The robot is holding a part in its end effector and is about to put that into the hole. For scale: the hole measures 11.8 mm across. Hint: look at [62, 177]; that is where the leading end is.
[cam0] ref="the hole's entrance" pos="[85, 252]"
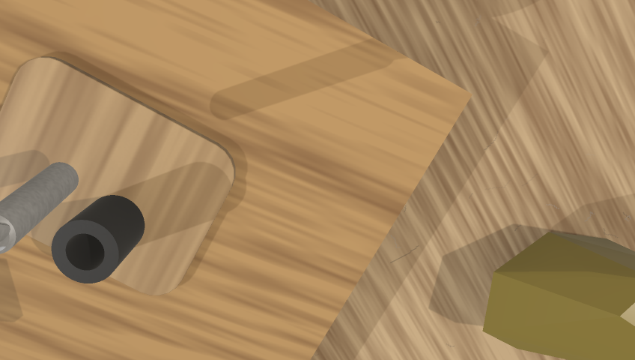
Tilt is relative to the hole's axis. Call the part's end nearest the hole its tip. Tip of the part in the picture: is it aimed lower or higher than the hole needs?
higher
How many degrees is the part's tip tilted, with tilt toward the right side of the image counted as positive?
-3°
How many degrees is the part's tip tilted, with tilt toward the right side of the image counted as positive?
-3°
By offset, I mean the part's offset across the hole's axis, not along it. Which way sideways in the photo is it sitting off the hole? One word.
left
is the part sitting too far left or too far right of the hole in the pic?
too far left
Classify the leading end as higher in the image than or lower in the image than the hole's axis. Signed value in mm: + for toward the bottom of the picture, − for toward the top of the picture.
-24.3
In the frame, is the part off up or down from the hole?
up
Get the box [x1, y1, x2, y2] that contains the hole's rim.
[65, 233, 104, 270]
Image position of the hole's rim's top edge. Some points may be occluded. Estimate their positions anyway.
[83, 233]
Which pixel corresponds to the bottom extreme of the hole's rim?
[86, 270]
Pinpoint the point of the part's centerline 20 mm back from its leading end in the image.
[34, 200]
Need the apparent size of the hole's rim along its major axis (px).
40
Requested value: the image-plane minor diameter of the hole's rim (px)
35
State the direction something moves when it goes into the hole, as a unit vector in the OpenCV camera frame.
[0.02, -0.25, 0.97]
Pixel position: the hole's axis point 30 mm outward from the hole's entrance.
[40, 294]
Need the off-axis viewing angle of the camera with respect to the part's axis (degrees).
26
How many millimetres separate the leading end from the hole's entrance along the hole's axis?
4.5 mm
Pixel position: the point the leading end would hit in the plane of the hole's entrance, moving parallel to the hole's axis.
[69, 173]
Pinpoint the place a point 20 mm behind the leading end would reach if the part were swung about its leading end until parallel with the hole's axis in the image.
[30, 196]
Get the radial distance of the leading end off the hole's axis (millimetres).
24.5
